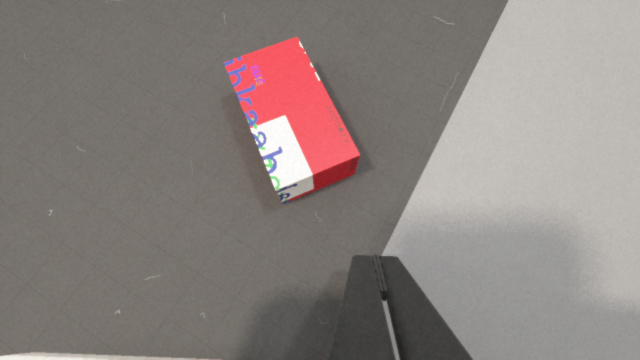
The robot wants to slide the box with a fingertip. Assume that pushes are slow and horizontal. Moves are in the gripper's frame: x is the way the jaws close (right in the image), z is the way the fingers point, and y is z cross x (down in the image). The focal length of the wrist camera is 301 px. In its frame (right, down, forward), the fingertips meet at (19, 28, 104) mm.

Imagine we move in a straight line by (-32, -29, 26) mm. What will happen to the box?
It slides, and turns clockwise by about 15° (seen from above).

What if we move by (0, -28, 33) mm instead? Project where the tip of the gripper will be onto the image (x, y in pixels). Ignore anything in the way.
(369, 154)

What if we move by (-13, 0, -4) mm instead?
(337, 265)

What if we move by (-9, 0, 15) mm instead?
(346, 236)

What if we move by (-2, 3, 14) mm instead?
(363, 244)

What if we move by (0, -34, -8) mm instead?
(389, 175)

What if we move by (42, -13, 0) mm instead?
(508, 229)
